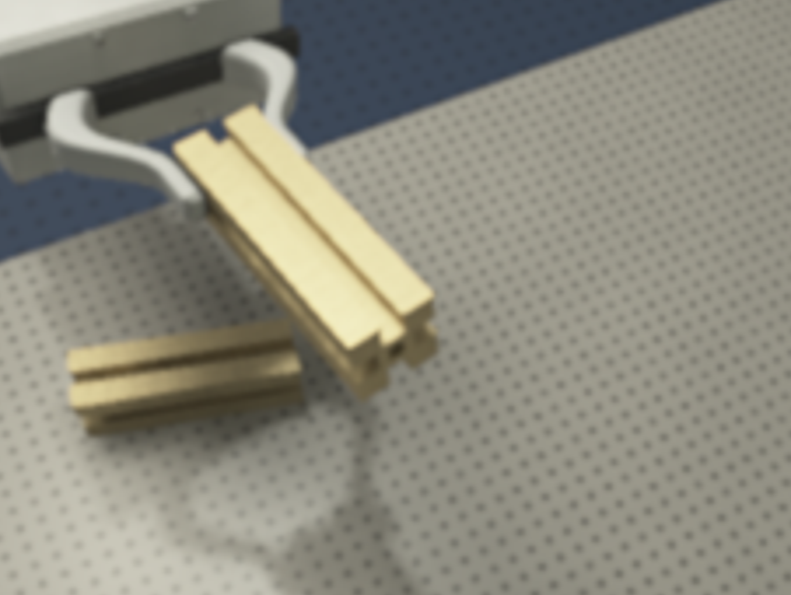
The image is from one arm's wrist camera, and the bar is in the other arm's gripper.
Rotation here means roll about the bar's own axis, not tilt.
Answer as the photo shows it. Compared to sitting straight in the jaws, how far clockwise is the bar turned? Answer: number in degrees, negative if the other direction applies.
-11
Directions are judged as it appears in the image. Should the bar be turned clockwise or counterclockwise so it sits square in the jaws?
clockwise
